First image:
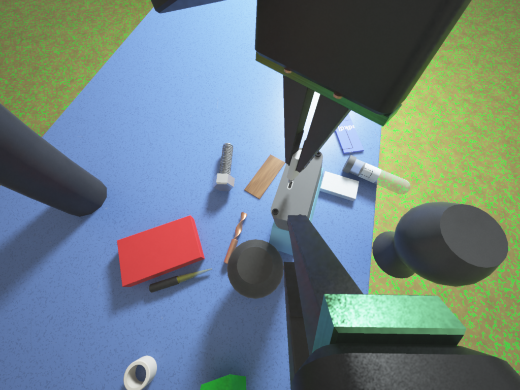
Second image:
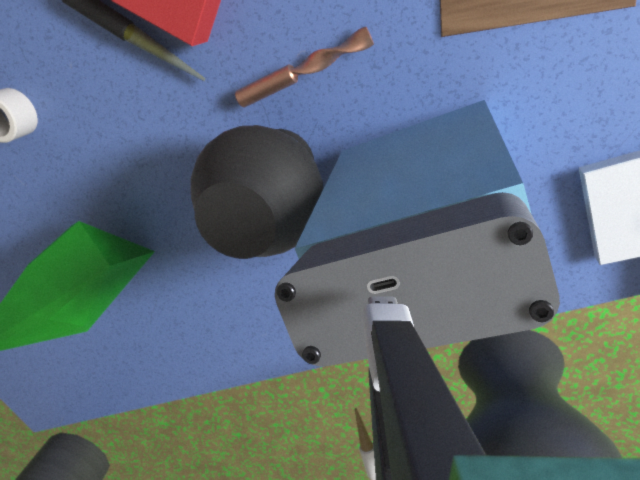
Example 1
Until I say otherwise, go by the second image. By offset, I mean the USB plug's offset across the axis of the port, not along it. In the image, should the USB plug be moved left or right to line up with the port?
Left
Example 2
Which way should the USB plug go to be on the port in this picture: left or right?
left
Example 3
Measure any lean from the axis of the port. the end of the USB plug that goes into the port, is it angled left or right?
left
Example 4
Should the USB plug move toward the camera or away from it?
toward
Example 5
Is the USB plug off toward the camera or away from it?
away
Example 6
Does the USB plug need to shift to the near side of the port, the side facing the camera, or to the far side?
near
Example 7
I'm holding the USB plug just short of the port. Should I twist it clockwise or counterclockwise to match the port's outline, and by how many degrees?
Counterclockwise, 23 degrees.
